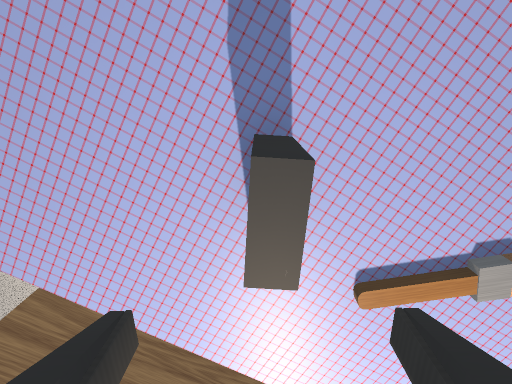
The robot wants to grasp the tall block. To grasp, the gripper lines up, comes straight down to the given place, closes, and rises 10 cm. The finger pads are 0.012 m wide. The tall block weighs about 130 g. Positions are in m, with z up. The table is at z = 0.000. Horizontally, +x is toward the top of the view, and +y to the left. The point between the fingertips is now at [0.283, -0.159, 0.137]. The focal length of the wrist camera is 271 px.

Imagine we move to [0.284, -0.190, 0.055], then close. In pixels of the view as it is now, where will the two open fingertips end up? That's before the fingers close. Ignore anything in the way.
[253, 210] and [379, 208]

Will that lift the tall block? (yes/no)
no

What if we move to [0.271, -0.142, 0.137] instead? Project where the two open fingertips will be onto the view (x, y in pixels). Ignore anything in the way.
[84, 357] and [325, 356]

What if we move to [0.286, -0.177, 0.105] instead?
[219, 254] and [402, 252]

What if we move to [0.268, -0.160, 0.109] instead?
[177, 299] and [356, 297]

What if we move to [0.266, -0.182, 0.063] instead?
[240, 246] and [367, 244]

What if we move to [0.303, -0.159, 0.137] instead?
[124, 261] and [404, 258]

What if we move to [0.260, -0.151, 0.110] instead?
[154, 317] and [331, 315]
